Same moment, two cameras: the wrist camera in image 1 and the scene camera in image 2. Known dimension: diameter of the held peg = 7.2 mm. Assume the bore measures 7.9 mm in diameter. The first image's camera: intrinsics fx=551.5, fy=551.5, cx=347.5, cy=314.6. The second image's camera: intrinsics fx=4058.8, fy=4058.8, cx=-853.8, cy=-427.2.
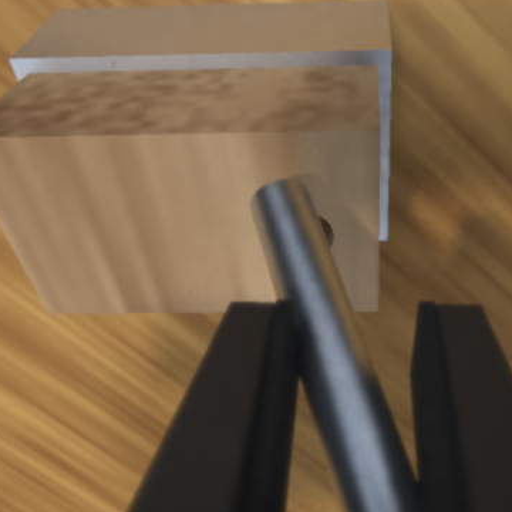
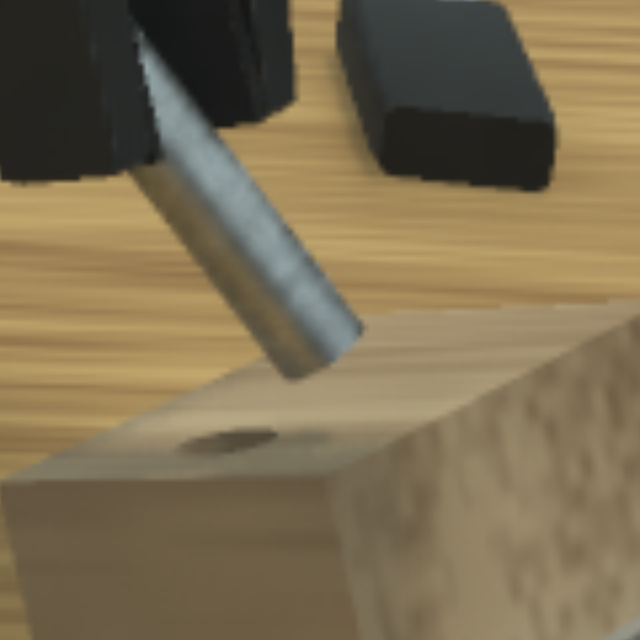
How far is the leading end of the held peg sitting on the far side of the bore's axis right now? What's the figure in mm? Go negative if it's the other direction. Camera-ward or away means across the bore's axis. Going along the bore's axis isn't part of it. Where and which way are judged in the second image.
-4.0
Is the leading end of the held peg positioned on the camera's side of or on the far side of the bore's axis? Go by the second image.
Camera's side
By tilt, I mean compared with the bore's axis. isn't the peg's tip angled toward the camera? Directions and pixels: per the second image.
no
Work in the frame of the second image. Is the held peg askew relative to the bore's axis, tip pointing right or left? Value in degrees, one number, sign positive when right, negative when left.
24
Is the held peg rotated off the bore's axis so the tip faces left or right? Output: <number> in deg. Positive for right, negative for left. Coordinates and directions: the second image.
24
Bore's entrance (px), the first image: [305, 236]
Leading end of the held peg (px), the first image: [280, 202]
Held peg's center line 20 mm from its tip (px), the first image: [328, 346]
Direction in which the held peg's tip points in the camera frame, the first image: [-0.30, -0.82, 0.48]
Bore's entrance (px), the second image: [224, 442]
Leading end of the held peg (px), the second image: [323, 352]
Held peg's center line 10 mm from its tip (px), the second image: [242, 244]
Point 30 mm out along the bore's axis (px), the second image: [136, 57]
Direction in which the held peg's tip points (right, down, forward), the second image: [0.60, 0.80, -0.04]
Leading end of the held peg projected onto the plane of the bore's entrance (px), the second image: [342, 434]
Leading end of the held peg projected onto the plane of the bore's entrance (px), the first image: [285, 175]
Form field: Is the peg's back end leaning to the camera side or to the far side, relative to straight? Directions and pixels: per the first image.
The back end leans 12° to the far side.
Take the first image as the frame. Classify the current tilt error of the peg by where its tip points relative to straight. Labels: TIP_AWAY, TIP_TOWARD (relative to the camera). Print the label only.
TIP_TOWARD
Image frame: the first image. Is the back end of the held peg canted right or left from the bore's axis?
Right
